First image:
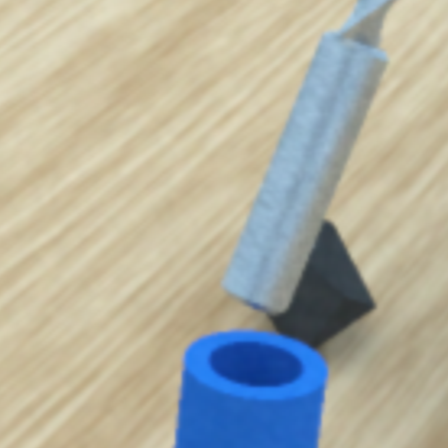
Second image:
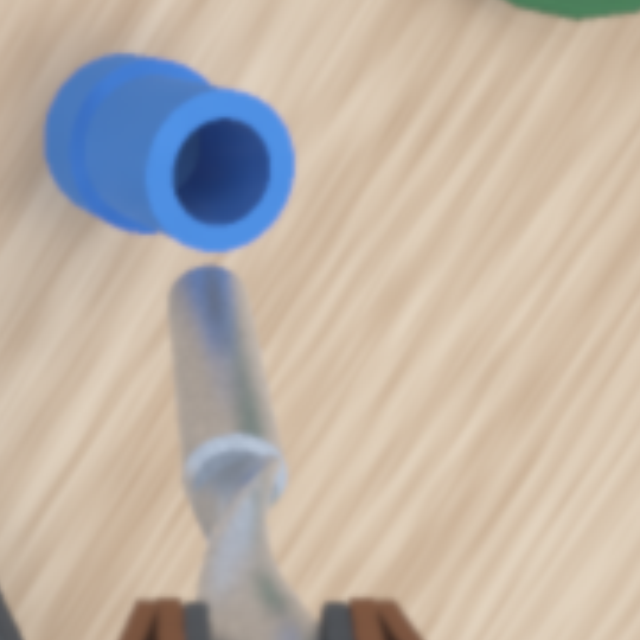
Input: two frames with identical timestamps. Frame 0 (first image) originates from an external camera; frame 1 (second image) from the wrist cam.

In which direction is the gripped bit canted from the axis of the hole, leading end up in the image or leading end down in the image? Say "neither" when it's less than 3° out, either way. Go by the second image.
Up
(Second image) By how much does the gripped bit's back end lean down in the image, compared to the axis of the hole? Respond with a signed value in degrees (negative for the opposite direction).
19.0
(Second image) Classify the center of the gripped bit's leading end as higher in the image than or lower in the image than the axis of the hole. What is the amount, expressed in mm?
13.8 mm lower
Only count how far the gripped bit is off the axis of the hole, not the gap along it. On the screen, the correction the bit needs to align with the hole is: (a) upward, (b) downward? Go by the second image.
(a) upward
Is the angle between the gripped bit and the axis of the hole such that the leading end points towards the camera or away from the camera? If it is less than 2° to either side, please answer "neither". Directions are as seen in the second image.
Away
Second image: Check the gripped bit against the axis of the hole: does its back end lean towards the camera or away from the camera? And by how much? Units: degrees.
12.2° towards
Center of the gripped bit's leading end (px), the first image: [251, 302]
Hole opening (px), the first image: [255, 364]
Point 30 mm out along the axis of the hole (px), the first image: [281, 153]
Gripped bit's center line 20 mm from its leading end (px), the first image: [307, 165]
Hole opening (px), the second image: [222, 172]
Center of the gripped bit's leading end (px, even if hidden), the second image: [207, 299]
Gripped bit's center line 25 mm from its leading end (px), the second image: [224, 410]
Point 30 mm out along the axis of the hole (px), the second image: [354, 219]
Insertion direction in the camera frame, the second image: [-0.33, -0.30, 0.89]
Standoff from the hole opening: 1.6 mm
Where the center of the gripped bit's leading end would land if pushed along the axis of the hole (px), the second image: [201, 296]
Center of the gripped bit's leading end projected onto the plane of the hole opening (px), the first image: [249, 312]
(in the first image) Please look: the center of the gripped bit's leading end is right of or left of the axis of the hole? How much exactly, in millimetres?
1.6 mm left
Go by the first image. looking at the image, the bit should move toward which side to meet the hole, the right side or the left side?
the right side
